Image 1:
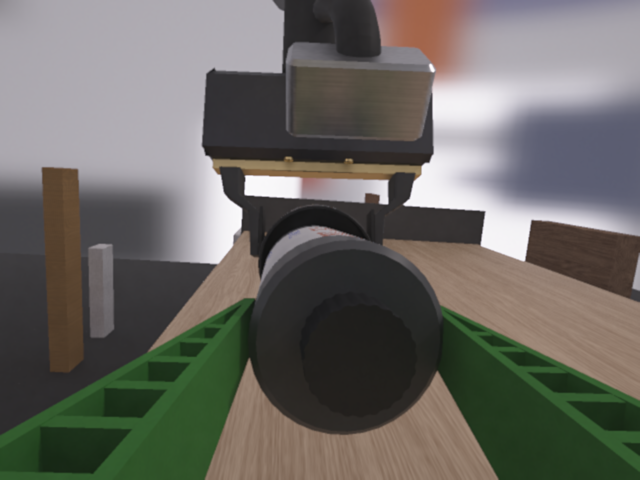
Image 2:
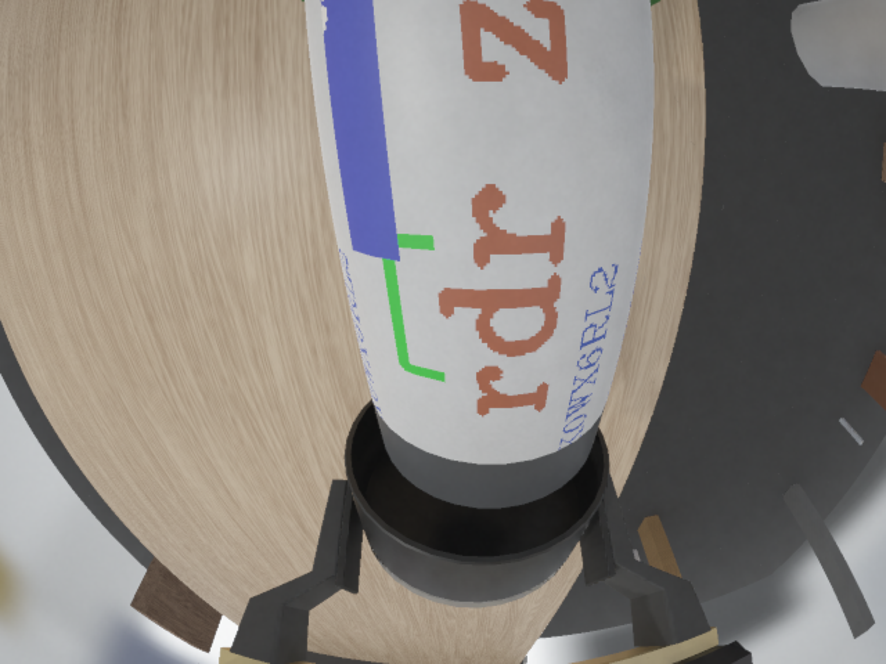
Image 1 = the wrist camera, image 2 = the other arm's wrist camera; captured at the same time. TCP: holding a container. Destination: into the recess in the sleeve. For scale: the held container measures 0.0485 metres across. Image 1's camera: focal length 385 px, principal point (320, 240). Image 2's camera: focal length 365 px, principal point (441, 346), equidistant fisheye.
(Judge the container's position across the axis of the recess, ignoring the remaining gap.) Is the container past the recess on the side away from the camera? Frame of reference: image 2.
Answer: Yes
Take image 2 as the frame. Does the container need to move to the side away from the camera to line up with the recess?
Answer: No
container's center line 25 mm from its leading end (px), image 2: (490, 329)
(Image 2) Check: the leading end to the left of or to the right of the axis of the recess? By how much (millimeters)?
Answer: 1.6 mm right
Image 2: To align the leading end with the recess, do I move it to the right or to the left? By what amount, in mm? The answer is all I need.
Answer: 1.6 mm left
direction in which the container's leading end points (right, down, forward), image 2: [0.07, 0.82, 0.57]
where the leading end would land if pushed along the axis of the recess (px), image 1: (312, 272)
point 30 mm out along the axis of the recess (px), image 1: (318, 276)
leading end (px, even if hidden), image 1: (312, 272)
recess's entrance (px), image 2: (479, 439)
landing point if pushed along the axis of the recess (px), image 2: (488, 427)
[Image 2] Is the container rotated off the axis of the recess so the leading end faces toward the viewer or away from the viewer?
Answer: away
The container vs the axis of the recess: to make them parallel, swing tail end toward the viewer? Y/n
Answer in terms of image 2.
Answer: no
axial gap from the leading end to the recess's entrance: 1.9 mm
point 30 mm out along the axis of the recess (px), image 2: (489, 322)
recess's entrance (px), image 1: (317, 264)
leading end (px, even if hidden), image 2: (488, 421)
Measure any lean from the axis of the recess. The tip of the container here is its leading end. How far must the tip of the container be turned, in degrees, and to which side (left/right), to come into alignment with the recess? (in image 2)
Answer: 4 degrees, left
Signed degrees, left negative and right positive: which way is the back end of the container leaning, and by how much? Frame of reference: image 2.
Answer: -4°
